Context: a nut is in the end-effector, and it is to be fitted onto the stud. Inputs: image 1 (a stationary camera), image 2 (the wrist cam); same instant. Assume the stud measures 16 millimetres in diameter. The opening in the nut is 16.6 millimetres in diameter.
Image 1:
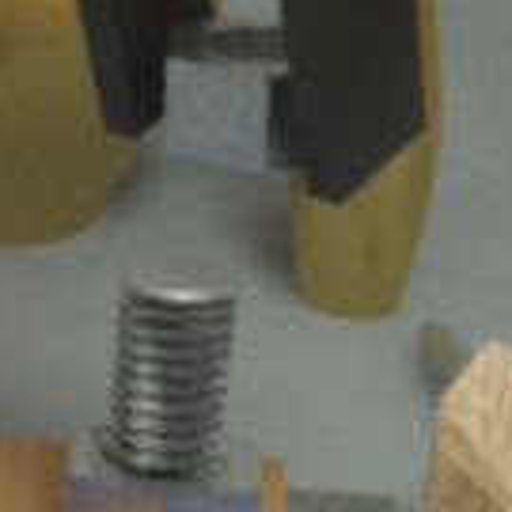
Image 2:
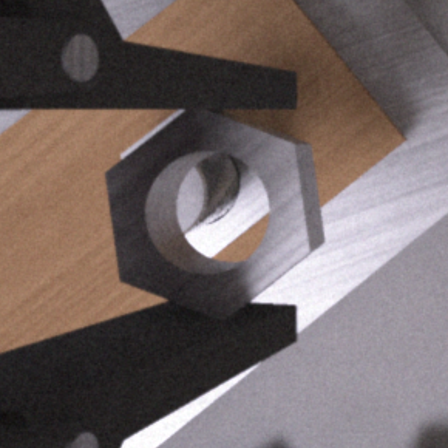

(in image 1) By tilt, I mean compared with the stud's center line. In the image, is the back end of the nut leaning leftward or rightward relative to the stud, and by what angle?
Leftward, 3°
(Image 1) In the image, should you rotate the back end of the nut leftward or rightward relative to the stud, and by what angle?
Rightward, 3°
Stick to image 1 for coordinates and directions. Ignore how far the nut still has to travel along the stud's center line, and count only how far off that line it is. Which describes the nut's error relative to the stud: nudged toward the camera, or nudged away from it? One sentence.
It's nudged away from the camera.
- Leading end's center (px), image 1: [261, 140]
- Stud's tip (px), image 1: [180, 274]
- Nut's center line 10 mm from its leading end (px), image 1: [263, 69]
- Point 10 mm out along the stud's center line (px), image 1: [186, 202]
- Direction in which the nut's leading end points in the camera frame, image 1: [-0.01, 0.96, 0.27]
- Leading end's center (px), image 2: [232, 206]
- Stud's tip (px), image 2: [158, 194]
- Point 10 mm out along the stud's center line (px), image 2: [140, 200]
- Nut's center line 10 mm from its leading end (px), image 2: [214, 210]
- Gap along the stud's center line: 15.7 mm
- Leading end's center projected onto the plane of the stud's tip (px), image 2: [251, 196]
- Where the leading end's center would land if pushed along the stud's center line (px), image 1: [250, 251]
